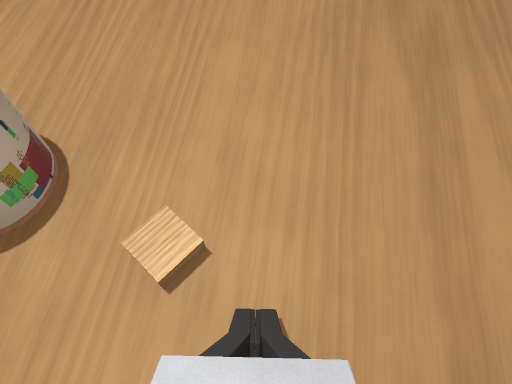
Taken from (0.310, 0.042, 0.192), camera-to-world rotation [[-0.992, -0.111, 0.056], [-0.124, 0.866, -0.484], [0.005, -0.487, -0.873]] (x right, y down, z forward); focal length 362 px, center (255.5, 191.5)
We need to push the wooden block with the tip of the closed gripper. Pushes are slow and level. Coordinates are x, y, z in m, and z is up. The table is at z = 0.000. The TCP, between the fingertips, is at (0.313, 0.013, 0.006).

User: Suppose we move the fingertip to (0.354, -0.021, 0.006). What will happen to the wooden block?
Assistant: It slides, and turns counterclockwise by about 25° (seen from above).

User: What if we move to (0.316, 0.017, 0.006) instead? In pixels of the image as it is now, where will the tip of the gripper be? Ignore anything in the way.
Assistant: (248, 333)

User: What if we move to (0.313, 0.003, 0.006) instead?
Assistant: (257, 304)

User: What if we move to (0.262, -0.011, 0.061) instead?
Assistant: (396, 251)
